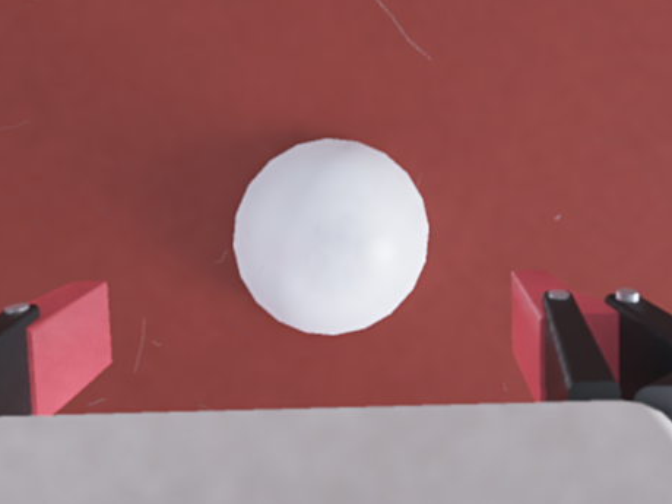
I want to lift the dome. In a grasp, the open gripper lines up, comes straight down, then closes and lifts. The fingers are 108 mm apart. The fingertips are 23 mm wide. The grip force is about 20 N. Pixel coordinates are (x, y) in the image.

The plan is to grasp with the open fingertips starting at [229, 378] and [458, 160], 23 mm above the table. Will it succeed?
No.
